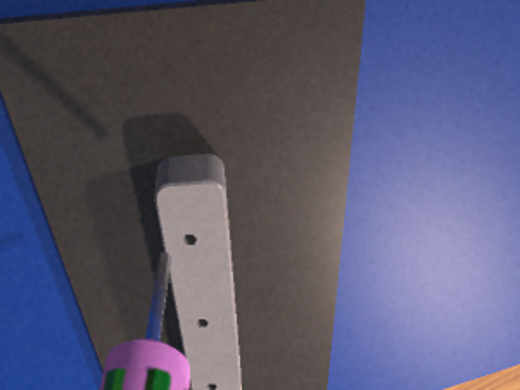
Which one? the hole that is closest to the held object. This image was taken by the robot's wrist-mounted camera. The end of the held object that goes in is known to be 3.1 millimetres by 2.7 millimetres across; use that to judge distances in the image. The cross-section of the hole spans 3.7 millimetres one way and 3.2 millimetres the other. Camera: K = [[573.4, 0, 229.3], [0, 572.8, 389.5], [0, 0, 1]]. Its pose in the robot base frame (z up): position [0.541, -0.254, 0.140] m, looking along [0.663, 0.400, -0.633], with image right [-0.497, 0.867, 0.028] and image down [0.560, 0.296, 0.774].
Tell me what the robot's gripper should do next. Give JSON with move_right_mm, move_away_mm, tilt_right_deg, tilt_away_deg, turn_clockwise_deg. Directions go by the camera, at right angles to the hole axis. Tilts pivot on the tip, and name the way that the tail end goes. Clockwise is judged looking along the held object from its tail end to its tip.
{"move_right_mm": 5.9, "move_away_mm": 2.1, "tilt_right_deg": 3, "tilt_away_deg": -3, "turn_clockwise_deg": -9}

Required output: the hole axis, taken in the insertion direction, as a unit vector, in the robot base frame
[0.00, 0.00, -1.00]

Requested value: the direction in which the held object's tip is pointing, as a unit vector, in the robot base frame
[-0.08, 0.03, -1.00]
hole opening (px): [190, 239]
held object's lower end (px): [165, 256]
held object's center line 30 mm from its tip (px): [150, 351]
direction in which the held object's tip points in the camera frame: [0.04, -0.81, 0.59]
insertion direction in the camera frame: [-0.03, -0.77, 0.63]
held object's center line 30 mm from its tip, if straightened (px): [159, 346]
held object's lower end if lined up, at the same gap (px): [189, 265]
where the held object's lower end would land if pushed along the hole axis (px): [167, 231]
